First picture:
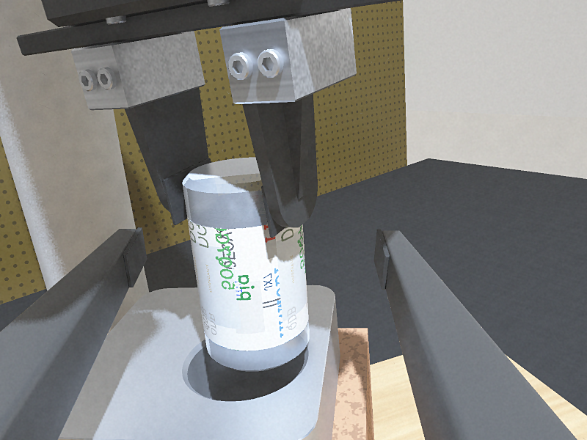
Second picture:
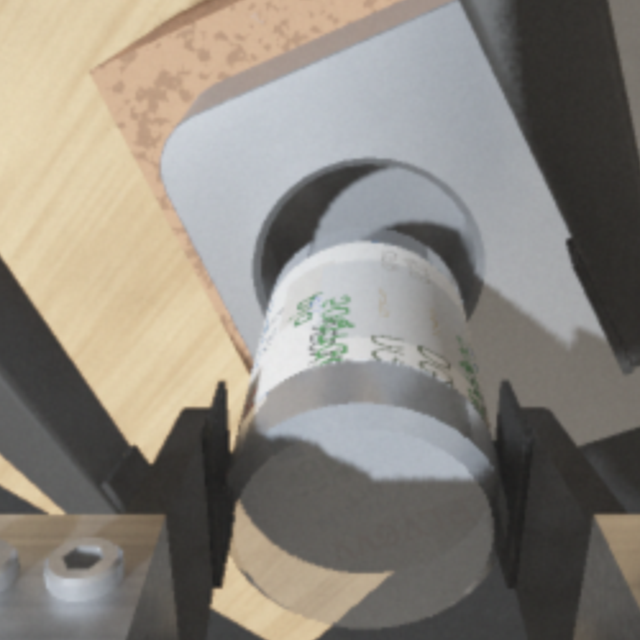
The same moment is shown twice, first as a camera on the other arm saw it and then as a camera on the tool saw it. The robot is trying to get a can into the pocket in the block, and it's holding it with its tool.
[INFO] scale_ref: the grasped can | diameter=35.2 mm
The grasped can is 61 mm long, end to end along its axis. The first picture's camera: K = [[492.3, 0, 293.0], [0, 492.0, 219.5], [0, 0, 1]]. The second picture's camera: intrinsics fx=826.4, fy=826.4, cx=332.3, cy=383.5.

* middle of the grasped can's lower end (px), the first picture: (258, 342)
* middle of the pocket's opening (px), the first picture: (245, 358)
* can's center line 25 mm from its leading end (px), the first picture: (252, 277)
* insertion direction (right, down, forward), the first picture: [0.10, 0.94, 0.33]
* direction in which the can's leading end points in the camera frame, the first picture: [0.06, 0.94, 0.35]
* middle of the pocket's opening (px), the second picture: (368, 274)
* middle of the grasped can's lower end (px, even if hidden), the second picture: (365, 314)
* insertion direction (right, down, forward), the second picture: [0.00, -0.50, 0.87]
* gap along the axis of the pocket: 1.5 mm
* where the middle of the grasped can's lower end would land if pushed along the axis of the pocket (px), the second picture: (365, 311)
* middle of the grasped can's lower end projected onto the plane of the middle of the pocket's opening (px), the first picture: (259, 346)
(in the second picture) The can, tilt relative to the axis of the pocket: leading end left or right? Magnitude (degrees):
2 degrees right
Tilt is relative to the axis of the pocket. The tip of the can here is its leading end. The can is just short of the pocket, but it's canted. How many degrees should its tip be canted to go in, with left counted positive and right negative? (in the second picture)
+2°
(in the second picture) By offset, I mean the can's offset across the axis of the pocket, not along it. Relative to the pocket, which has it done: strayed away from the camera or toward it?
away
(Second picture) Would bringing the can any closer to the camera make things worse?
No
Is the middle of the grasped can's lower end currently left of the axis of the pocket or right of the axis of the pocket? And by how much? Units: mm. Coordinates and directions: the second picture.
1.2 mm left
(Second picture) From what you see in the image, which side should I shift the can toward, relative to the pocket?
The right
